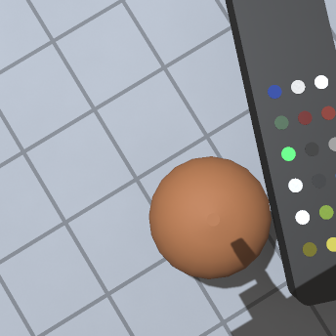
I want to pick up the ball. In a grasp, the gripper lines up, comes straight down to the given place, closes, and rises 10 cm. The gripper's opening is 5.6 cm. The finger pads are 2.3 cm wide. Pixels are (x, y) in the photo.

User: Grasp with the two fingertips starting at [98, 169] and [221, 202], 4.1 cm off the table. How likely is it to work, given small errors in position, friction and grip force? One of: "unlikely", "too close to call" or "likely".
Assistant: unlikely
